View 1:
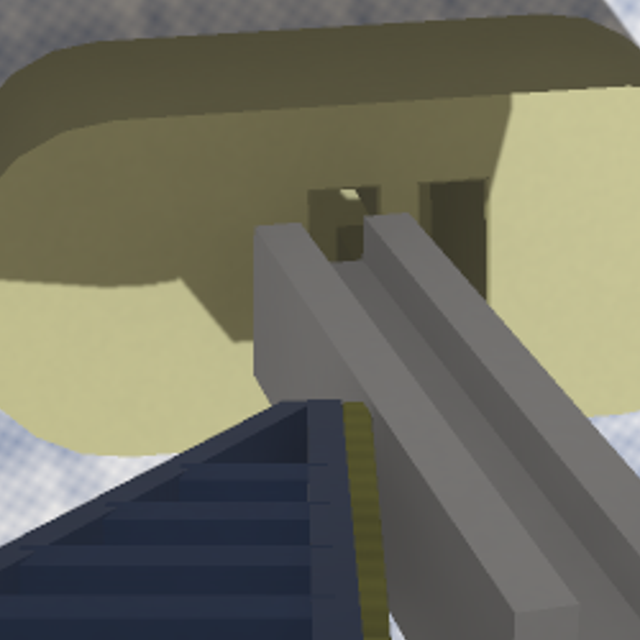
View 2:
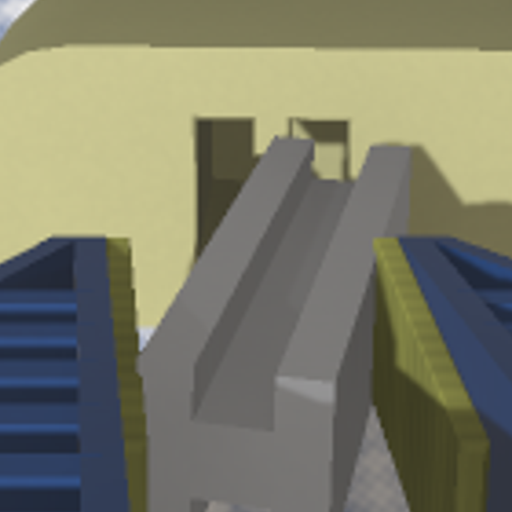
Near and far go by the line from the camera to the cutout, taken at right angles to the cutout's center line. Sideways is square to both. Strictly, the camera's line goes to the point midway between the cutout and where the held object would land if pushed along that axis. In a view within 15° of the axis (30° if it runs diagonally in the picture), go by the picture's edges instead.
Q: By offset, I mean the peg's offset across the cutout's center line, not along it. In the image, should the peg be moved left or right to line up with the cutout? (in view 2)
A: Left
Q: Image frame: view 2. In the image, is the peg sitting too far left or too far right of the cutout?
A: Right
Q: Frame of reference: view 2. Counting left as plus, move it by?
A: 5.1 mm
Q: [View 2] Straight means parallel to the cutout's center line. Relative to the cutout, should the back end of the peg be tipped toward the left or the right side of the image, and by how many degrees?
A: Toward the right side, 7 degrees
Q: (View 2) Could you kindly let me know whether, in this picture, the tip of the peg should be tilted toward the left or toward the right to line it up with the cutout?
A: The tip should be tilted toward the left.
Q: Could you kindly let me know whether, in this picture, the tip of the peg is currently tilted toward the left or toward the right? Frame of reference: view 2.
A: The tip is tilted toward the right.
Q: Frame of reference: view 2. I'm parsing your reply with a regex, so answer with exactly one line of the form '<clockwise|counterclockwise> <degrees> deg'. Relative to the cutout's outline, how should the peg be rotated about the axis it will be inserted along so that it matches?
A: counterclockwise 2 deg
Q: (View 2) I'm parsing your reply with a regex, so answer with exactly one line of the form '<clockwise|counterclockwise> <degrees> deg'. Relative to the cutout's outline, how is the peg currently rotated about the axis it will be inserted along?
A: clockwise 2 deg
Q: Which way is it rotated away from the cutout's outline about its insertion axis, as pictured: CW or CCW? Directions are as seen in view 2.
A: CW
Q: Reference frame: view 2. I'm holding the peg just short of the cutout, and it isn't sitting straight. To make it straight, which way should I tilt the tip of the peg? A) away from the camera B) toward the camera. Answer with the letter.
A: B
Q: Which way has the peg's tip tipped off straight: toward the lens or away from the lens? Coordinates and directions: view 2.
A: Away from the lens, by 4°.
